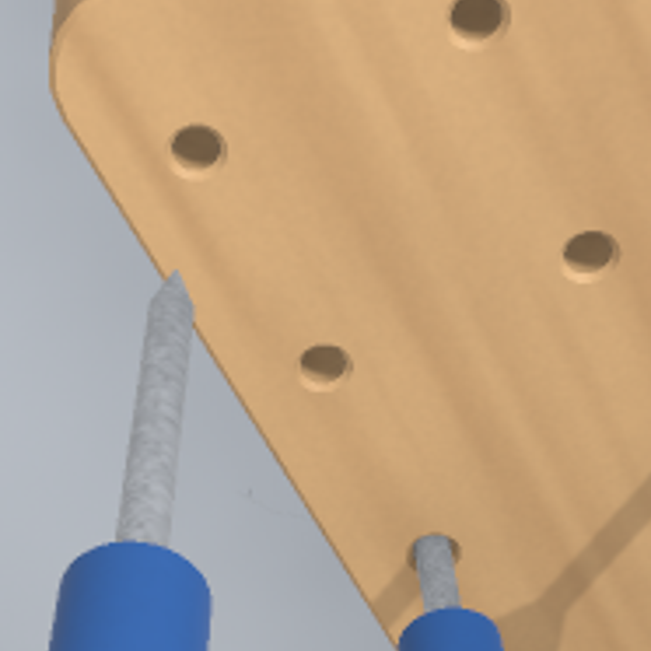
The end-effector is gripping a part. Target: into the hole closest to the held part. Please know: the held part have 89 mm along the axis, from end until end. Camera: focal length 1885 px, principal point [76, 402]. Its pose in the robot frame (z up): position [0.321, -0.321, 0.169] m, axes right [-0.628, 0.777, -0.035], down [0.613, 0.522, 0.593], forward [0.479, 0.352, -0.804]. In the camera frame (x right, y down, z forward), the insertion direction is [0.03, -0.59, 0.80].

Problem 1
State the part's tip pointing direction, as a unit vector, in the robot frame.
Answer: [-0.05, 0.05, -1.00]
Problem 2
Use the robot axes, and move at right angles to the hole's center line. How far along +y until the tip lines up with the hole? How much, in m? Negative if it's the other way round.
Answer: 0.0008
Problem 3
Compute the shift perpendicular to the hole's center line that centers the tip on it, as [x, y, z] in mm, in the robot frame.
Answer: [-1.6, 0.8, 0.0]
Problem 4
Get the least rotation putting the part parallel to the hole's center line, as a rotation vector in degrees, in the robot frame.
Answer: [-3, -3, 0]
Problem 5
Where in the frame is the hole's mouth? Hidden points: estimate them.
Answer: [196, 152]
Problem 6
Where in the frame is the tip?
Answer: [176, 272]
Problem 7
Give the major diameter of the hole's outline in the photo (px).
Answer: 49 px
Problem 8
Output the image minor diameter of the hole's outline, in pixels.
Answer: 43 px
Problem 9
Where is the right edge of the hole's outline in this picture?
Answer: [220, 151]
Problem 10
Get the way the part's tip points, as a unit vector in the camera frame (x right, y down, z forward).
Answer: [0.11, -0.60, 0.80]
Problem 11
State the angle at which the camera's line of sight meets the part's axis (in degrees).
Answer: 33°
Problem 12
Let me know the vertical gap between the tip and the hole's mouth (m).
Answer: 0.0162 m
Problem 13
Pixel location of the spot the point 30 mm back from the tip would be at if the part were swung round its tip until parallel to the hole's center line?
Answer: [180, 551]
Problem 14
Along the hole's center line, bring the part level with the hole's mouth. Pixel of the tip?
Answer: [174, 160]
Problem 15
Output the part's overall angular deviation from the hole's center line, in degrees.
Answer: 4°
